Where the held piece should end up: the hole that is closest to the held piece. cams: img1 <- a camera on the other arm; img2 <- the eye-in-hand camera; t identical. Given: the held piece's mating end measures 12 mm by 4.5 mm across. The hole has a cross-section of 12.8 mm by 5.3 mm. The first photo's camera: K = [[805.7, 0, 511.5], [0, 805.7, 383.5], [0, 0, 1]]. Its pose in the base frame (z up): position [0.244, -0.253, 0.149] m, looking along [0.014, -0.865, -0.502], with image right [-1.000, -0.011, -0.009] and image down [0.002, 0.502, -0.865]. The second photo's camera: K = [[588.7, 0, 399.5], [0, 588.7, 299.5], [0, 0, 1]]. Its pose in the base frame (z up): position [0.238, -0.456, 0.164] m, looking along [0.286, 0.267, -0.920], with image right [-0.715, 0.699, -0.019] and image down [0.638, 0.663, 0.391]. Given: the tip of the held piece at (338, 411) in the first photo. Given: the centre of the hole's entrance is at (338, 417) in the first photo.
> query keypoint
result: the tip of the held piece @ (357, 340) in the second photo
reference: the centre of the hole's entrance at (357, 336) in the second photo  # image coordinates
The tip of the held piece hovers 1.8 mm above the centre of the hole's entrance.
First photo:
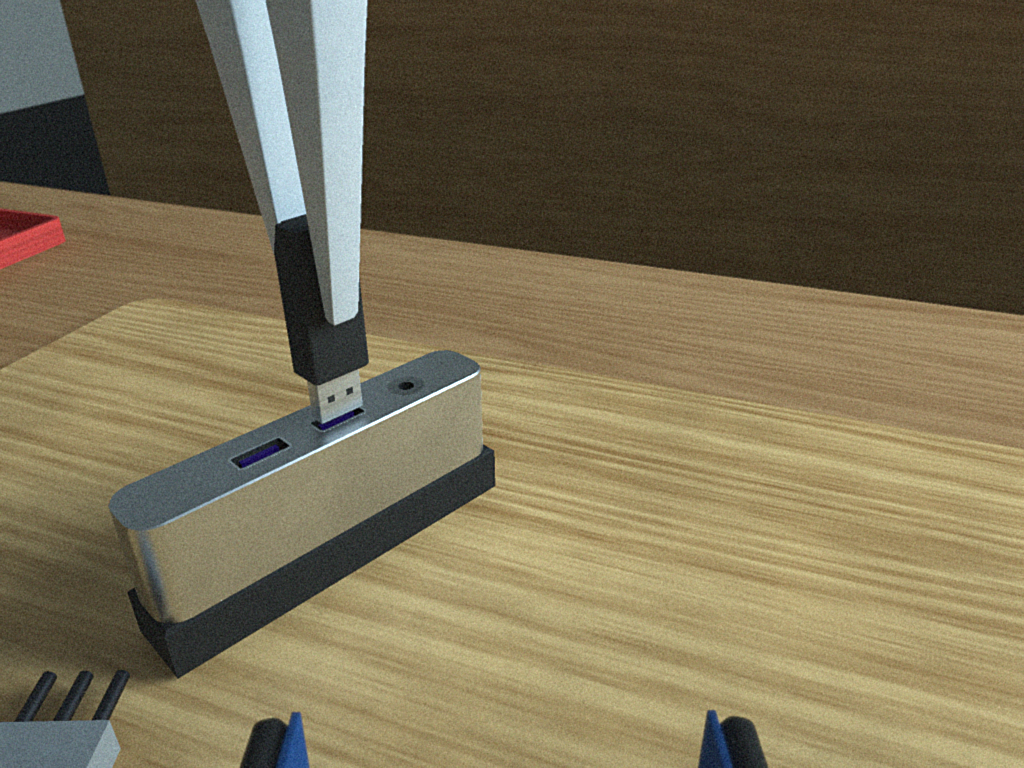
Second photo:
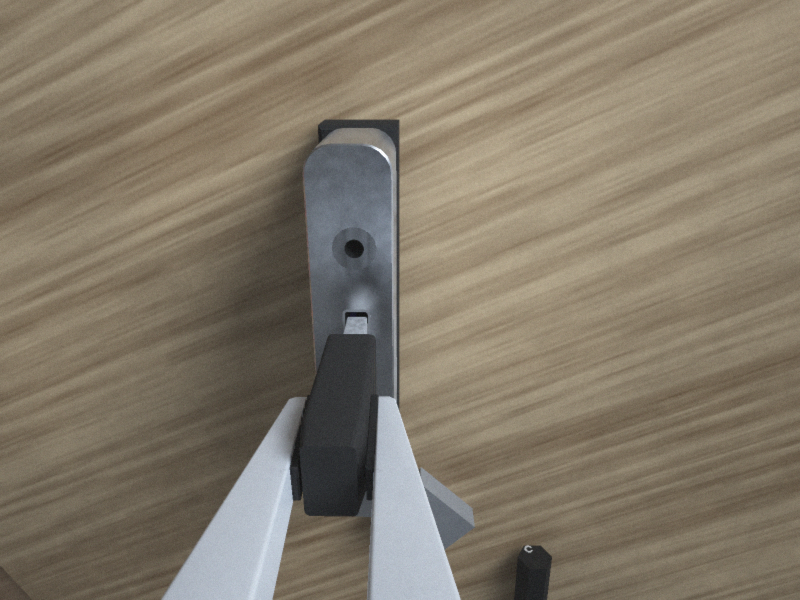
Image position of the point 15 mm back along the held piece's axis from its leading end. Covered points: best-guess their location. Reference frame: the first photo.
(330, 357)
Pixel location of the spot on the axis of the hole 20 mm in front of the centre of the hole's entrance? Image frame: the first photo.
(328, 345)
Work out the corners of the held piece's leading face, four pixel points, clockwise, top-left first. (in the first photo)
(312, 417), (352, 399), (363, 405), (322, 424)
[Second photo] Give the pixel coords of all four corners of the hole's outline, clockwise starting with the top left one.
(344, 311), (367, 311), (368, 361), (346, 360)
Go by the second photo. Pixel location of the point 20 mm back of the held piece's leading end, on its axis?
(348, 386)
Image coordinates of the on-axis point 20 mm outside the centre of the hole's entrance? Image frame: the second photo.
(348, 381)
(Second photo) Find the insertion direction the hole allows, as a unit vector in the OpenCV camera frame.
[0.02, -0.39, 0.92]
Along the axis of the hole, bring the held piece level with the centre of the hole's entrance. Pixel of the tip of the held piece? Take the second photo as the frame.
(358, 336)
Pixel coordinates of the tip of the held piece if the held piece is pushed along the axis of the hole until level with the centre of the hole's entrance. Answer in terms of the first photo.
(338, 417)
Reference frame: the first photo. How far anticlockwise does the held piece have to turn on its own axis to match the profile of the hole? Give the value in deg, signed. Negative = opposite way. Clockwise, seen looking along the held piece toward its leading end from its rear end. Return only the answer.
0
